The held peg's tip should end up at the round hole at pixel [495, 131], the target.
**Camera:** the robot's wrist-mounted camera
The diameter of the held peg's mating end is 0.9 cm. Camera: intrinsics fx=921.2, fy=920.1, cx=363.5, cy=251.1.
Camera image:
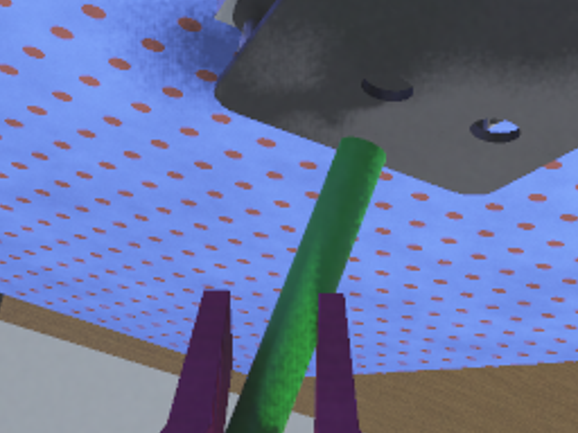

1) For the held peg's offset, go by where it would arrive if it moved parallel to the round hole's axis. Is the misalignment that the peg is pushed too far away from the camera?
No

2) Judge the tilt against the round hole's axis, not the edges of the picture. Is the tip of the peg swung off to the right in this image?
Yes.

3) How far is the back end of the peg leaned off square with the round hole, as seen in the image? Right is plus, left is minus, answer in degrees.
-10°

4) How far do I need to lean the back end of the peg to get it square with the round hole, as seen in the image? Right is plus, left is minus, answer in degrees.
10°

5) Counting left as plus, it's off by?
23.8 mm
